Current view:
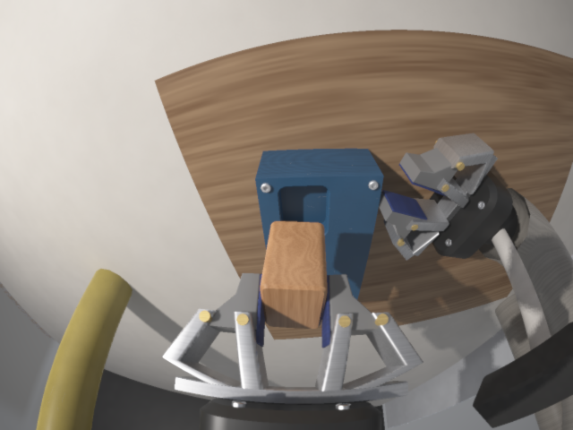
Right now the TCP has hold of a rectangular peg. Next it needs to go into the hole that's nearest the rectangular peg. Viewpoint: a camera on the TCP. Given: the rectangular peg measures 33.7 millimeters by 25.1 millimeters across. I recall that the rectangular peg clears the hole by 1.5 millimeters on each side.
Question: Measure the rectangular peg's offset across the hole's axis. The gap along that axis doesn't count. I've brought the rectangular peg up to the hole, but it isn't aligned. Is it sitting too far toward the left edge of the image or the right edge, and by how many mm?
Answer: The left edge, 4 mm

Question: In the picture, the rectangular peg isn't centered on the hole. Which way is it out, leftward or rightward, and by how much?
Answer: Leftward, 4 mm

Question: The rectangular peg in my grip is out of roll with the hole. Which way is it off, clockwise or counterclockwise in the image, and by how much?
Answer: Clockwise, by 3°.

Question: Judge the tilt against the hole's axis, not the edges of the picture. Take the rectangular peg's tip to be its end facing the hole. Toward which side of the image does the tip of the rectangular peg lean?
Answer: Right

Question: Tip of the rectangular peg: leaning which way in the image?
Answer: Right

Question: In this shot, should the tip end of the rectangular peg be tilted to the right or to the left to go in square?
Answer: It should be tilted to the left.
